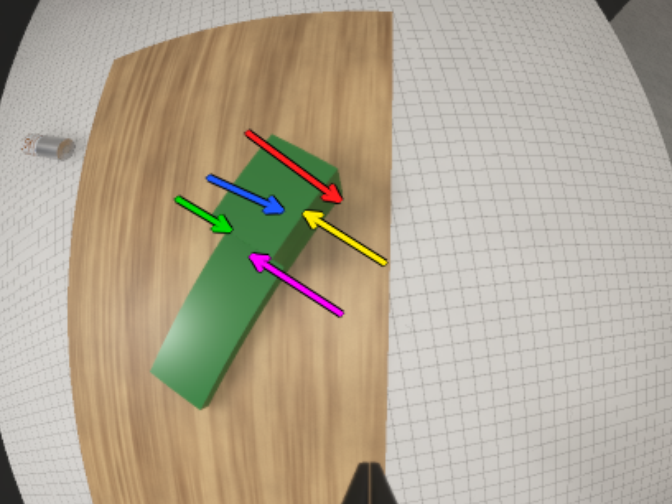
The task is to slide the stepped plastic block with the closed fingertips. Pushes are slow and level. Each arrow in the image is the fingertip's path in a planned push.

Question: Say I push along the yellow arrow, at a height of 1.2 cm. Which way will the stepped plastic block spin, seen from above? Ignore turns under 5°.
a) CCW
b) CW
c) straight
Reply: a
